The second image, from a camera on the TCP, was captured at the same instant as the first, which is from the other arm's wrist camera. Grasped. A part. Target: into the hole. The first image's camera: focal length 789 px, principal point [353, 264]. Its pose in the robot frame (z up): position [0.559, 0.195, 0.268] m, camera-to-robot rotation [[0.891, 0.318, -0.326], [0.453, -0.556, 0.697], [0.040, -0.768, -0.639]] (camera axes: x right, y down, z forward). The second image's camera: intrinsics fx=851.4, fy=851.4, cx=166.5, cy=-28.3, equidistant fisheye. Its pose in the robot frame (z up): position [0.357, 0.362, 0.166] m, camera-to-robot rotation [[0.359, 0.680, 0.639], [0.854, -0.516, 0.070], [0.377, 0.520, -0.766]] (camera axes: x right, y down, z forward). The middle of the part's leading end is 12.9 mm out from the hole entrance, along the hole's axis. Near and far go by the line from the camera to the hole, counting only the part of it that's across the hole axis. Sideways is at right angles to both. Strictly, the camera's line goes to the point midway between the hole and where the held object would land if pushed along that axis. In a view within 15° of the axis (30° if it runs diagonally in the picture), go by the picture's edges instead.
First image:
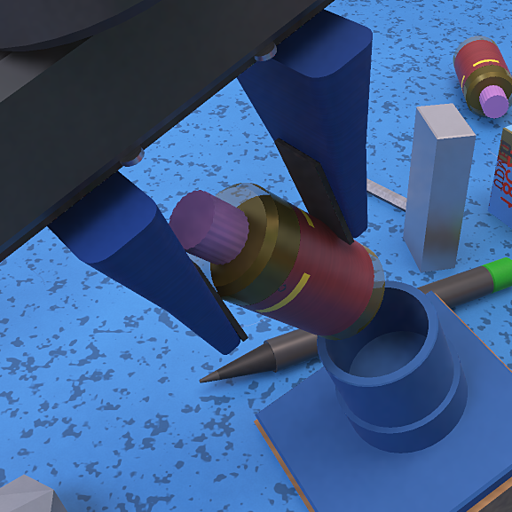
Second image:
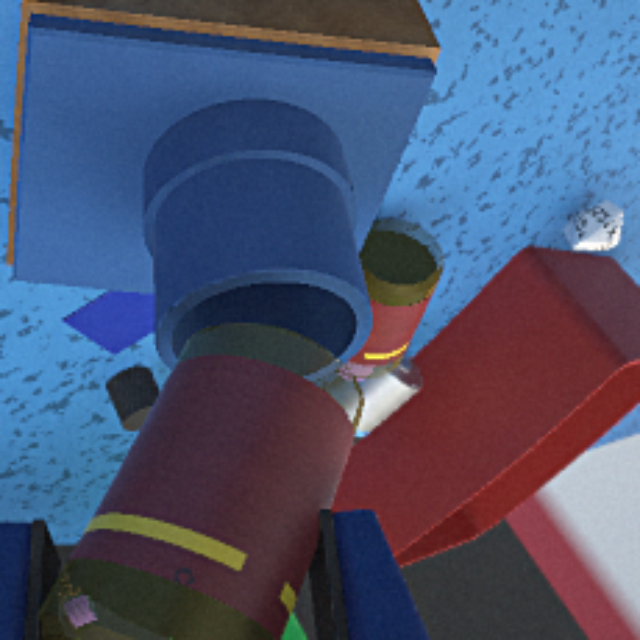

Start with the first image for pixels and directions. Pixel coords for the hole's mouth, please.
[376, 330]

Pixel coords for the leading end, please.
[345, 292]

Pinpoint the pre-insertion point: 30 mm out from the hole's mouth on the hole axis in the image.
[348, 271]

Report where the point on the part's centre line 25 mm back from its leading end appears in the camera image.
[294, 268]

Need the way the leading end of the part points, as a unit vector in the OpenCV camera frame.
[0.55, 0.29, 0.78]

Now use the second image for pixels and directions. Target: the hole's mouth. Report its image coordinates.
[264, 338]

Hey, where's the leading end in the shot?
[275, 374]

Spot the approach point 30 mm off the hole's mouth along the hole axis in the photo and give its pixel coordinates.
[282, 492]

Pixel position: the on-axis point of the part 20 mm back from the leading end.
[230, 479]

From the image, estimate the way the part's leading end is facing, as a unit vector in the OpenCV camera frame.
[0.39, -0.47, 0.79]

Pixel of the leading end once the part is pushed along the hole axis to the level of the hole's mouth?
[267, 309]

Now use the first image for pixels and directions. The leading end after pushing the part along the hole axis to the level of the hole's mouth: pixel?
[357, 316]

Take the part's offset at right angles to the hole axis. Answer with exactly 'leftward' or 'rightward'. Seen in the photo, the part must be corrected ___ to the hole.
rightward

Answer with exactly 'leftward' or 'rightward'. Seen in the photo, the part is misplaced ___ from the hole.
leftward

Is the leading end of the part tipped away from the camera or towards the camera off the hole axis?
away

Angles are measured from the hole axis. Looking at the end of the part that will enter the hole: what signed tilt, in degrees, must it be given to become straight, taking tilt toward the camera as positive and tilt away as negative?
9°

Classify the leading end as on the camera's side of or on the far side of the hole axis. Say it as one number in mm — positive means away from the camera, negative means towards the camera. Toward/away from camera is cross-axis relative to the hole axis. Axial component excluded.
7.9

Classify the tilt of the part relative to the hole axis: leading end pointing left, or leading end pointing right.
right

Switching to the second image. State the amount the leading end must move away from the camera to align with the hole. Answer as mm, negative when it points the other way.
8.5

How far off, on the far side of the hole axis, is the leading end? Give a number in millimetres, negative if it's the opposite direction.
-8.5
